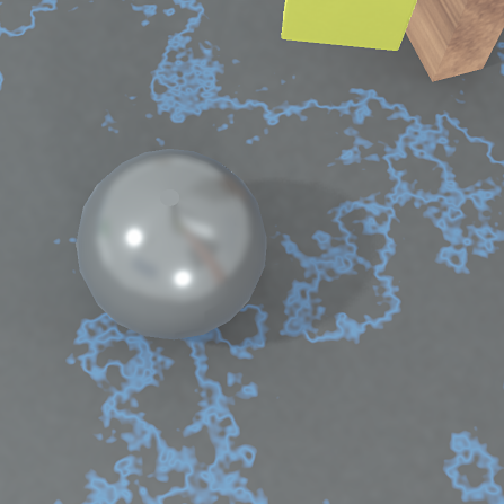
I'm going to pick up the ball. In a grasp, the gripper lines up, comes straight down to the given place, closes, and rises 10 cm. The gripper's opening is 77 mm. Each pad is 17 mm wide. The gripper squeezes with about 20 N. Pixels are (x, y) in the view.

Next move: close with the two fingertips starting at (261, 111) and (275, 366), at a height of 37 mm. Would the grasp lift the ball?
No.
